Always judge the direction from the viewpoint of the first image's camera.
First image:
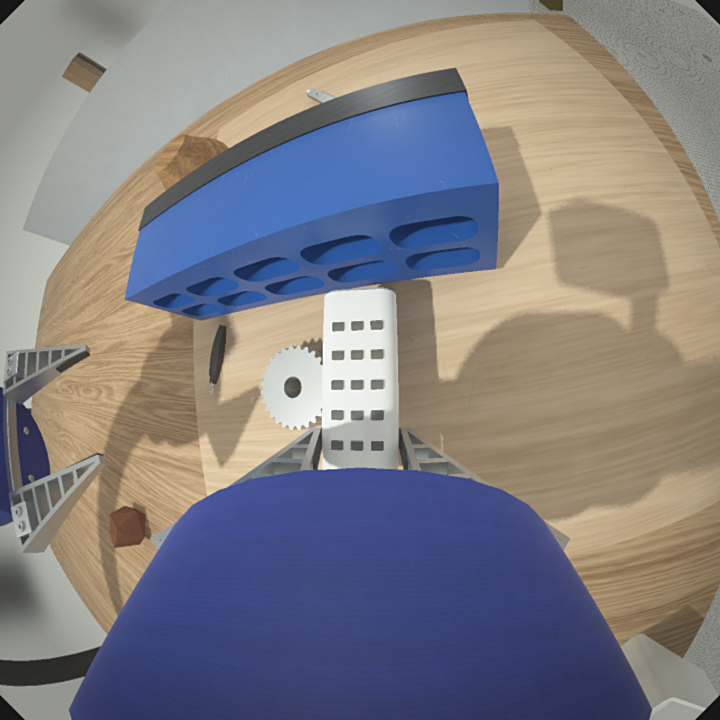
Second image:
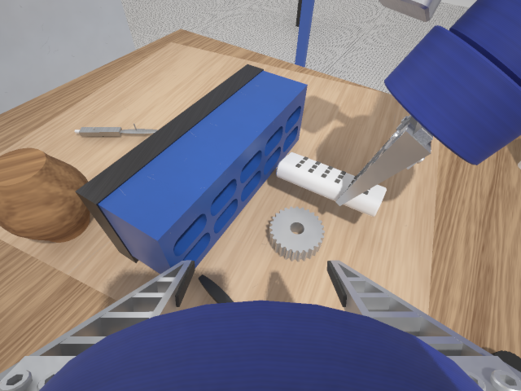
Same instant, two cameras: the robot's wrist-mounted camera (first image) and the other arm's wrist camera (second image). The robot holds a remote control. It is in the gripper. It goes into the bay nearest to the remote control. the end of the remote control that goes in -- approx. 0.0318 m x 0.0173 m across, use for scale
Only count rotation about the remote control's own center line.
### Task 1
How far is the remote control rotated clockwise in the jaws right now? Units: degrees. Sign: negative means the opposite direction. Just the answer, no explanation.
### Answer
-9

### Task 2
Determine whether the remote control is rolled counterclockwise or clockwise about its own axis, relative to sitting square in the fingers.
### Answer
Counterclockwise
